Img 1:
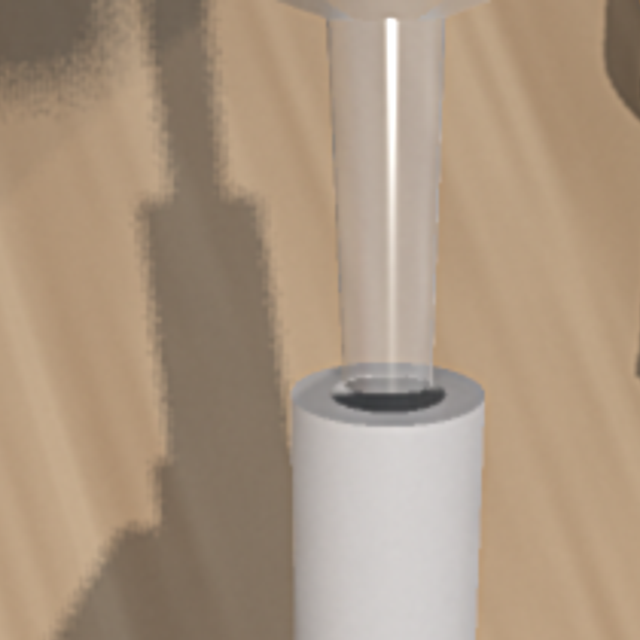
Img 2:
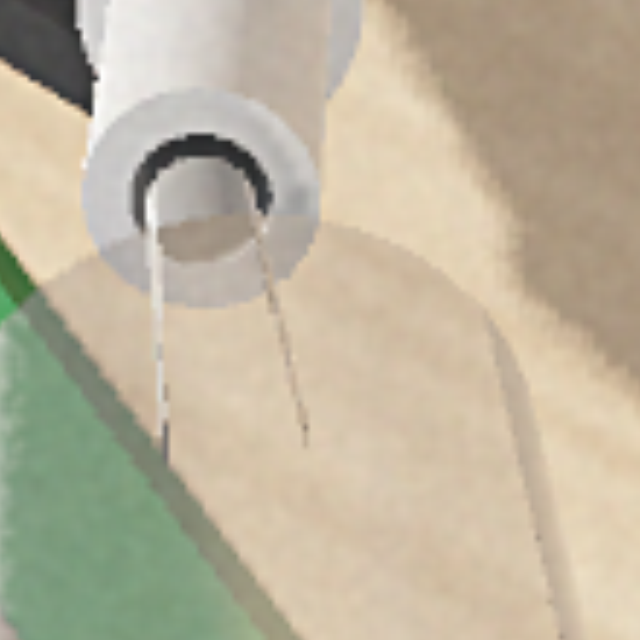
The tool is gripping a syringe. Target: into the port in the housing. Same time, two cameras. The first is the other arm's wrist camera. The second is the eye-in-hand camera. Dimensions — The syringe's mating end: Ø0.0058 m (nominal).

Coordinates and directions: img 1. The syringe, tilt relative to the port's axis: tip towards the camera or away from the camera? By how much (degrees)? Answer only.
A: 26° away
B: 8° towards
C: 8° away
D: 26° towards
B
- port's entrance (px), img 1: (387, 393)
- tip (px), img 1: (387, 384)
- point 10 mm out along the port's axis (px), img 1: (390, 198)
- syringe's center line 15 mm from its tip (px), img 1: (386, 77)
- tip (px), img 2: (200, 205)
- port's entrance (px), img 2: (201, 200)
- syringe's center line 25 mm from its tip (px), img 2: (250, 545)
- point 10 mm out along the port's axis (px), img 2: (189, 315)
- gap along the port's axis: 0 mm
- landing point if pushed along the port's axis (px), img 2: (201, 200)
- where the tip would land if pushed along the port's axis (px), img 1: (387, 393)

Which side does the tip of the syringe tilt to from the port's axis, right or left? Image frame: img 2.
left
